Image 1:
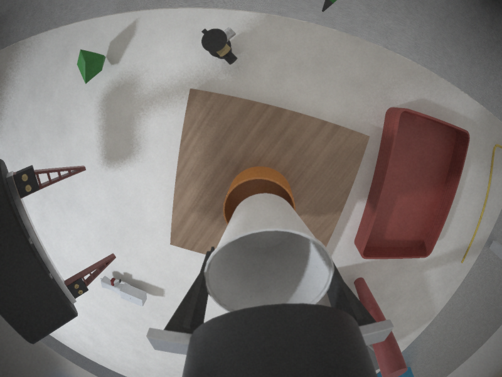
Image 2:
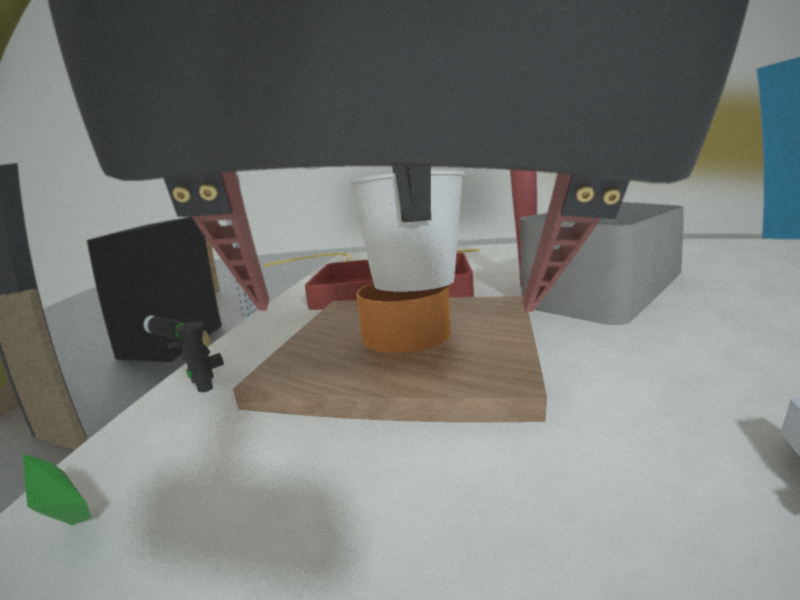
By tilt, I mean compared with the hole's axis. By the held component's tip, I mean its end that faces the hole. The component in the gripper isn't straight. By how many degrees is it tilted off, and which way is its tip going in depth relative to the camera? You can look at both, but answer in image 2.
4°, tip toward the camera
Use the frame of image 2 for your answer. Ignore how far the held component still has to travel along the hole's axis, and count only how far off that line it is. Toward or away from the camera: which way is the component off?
Away from the camera
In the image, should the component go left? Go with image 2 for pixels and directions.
Yes
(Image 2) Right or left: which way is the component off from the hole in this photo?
It's off to the right.
